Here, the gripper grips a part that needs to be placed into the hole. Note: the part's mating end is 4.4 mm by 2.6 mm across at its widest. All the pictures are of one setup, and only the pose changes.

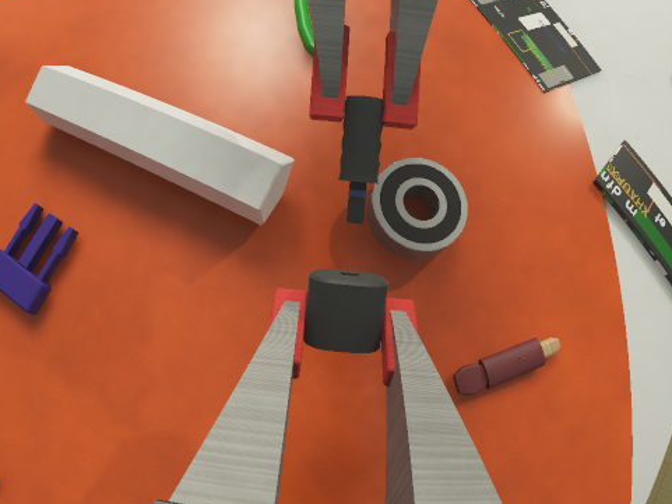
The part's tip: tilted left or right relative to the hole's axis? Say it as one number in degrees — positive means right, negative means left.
0.0

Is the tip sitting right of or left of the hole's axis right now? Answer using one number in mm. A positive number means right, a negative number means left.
0.0

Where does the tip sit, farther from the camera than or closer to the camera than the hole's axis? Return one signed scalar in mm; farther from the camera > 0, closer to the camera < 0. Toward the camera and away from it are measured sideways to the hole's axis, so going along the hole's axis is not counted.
0.0

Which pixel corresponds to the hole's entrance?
[349, 274]

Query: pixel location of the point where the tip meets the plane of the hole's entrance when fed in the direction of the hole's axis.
[349, 274]

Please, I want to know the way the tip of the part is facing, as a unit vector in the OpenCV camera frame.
[-0.08, 0.98, 0.20]

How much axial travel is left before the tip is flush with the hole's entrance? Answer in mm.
13.9 mm

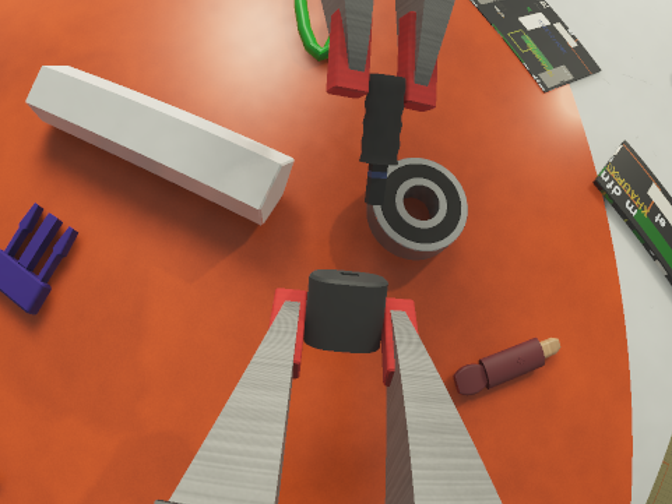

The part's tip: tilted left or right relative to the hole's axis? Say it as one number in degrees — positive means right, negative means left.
-1.3

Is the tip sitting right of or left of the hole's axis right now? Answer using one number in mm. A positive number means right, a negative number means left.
4.6

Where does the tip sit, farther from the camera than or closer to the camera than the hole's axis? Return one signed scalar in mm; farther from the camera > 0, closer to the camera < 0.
-1.0

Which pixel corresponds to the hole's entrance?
[349, 274]

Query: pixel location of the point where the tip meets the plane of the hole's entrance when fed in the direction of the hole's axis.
[366, 276]

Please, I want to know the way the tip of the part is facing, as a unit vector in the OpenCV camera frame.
[-0.07, 0.93, 0.37]

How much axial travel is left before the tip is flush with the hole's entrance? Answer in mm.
19.5 mm
